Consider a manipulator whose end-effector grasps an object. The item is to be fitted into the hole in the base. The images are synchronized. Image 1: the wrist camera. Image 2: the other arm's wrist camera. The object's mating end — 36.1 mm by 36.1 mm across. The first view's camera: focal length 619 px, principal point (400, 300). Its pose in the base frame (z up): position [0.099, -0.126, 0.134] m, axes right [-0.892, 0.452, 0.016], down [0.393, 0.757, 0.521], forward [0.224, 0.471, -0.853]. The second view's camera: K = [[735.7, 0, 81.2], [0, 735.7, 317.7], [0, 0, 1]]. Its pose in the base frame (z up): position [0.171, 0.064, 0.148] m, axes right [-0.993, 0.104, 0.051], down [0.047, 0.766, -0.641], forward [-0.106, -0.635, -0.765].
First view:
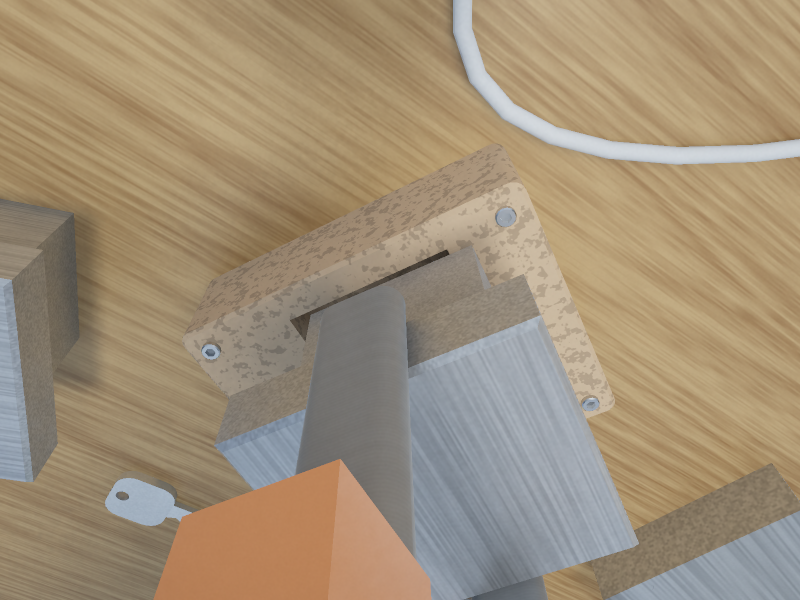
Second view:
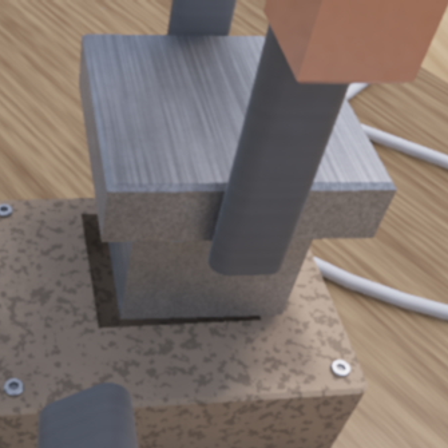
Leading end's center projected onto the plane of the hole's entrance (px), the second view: (186, 263)
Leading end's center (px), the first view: (426, 347)
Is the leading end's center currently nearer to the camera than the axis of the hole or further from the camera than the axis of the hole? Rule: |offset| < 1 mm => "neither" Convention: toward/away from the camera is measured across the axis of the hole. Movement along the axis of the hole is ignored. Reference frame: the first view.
Nearer
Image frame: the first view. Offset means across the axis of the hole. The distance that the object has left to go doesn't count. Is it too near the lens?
Yes
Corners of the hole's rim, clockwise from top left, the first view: (289, 320), (446, 249), (514, 377), (371, 433)
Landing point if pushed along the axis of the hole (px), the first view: (425, 342)
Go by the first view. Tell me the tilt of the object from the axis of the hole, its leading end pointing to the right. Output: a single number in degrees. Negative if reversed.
0
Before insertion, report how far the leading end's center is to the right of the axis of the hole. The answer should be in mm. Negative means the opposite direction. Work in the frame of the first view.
4
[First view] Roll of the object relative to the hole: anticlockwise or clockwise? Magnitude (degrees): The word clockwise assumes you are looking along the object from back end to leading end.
Clockwise, 1°
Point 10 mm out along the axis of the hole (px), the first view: (406, 378)
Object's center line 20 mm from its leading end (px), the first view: (432, 408)
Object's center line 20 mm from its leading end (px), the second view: (203, 191)
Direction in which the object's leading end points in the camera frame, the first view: [-0.02, -0.51, 0.86]
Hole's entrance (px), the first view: (405, 350)
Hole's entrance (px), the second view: (166, 264)
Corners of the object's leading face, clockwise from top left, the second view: (103, 208), (244, 206), (282, 315), (120, 319)
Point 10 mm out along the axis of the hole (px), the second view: (172, 233)
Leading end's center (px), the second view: (187, 258)
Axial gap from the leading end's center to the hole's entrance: 2 mm
